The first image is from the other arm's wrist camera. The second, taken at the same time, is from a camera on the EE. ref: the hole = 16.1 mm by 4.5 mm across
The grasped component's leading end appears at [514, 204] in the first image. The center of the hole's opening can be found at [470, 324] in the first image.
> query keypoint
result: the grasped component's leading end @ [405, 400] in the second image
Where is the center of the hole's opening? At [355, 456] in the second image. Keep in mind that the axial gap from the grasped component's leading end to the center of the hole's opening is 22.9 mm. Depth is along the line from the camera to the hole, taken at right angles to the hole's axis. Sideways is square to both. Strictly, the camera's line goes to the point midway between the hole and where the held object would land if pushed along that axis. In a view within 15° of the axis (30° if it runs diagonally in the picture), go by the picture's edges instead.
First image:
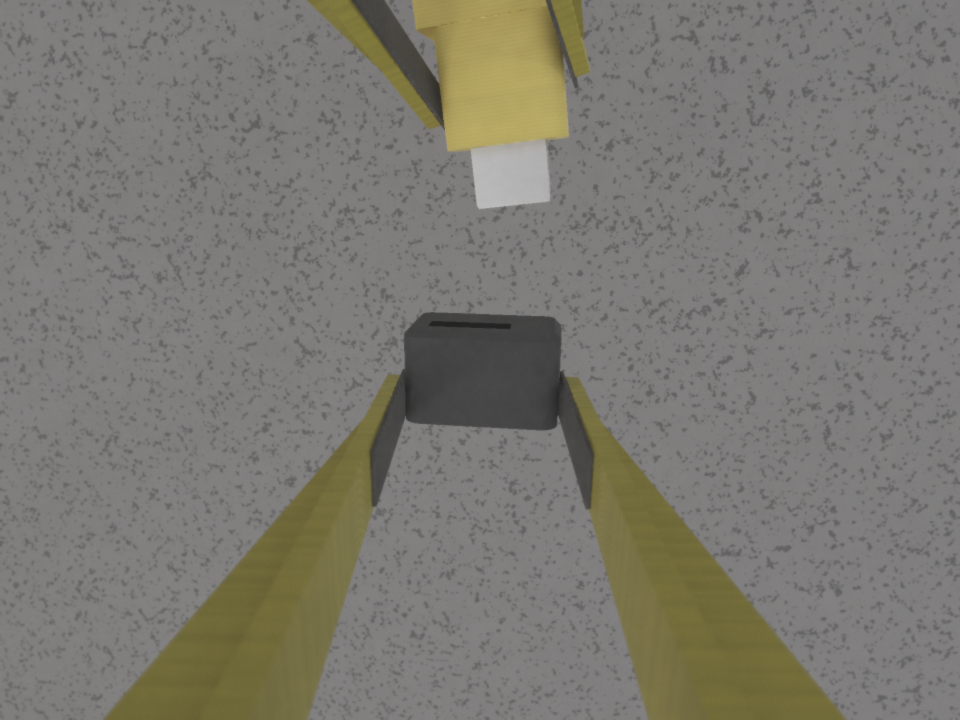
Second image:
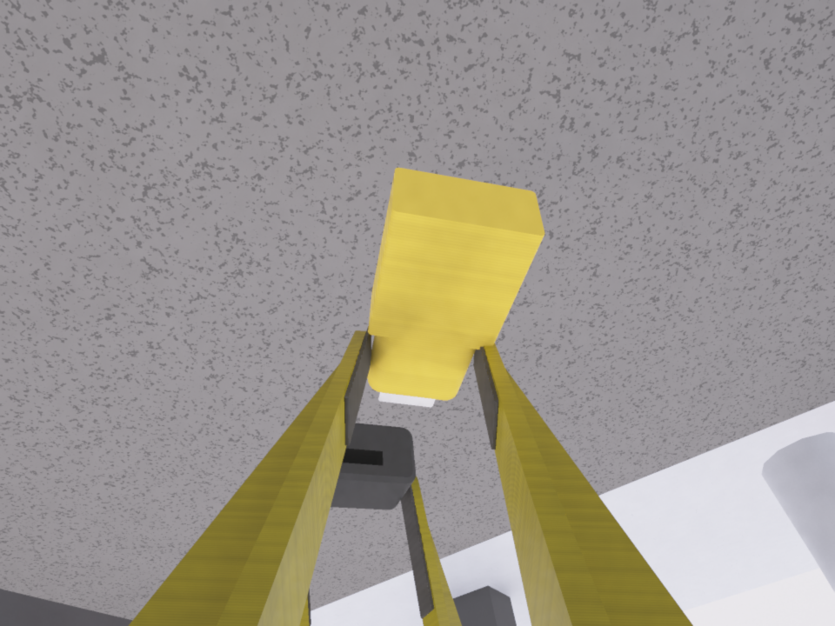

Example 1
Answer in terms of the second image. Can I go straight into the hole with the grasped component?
No. Swing the grasped component's tail end 6.3 degrees right and 3.5 degrees farther from the camera, pivoting on its tip. Turn it 5.7 degrees counterclockwise, as seen from its tail end. Shift the grasped component 5 mm left and 7 mm closer to the camera. Then guide it straight in.
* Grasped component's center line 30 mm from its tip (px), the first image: [497, 32]
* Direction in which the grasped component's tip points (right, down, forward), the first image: [0.11, 0.95, 0.28]
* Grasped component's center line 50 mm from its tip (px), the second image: [450, 255]
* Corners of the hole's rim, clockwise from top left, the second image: [326, 446], [382, 451], [383, 465], [326, 461]
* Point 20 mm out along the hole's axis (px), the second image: [373, 417]
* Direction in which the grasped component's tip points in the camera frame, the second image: [-0.19, 0.67, 0.72]
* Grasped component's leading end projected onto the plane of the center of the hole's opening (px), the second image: [381, 444]
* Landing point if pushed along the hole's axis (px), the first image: [511, 321]

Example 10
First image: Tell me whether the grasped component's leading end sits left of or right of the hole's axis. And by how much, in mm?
Right, 8 mm

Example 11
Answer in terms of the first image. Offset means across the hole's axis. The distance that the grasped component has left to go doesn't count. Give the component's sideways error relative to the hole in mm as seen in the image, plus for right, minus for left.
+8 mm
